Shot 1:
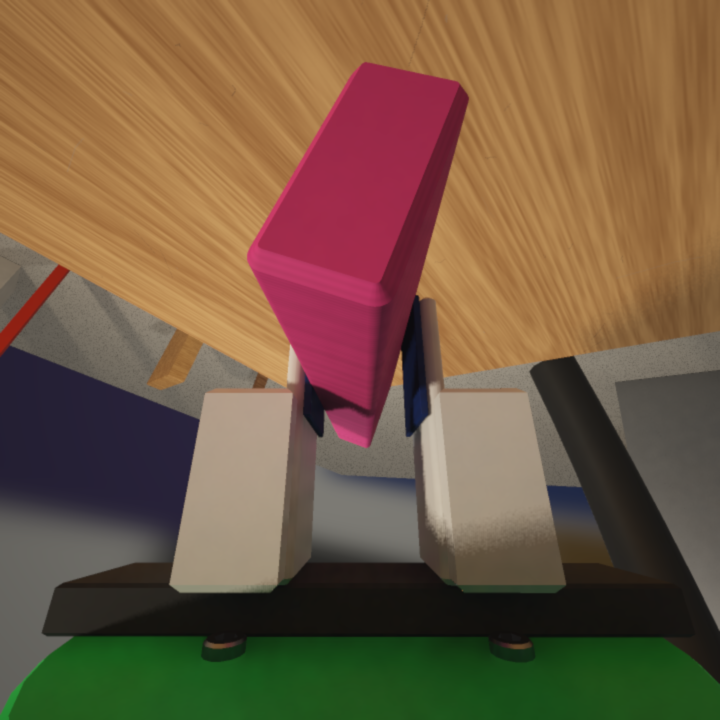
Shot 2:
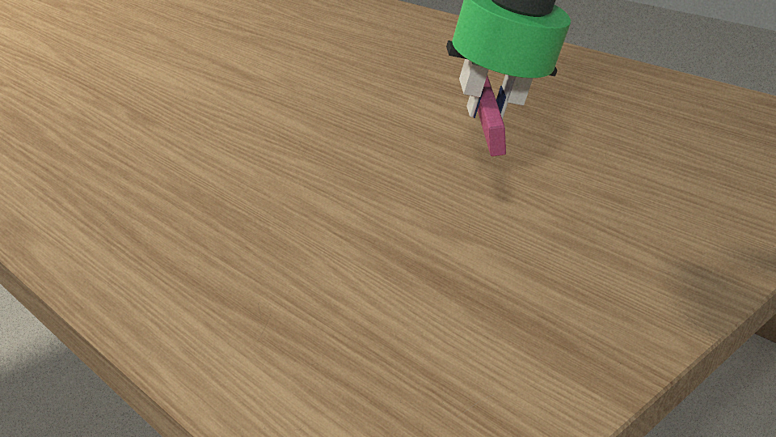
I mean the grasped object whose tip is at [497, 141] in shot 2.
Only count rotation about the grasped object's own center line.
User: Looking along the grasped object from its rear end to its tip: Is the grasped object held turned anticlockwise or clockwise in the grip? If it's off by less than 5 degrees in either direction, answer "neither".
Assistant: clockwise
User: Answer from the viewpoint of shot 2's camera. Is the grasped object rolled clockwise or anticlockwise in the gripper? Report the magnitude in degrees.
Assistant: 20 degrees anticlockwise
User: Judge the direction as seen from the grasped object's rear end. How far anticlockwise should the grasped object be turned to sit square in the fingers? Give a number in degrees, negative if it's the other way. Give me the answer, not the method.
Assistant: +20
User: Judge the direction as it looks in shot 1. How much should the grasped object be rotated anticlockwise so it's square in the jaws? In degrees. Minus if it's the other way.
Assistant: +20
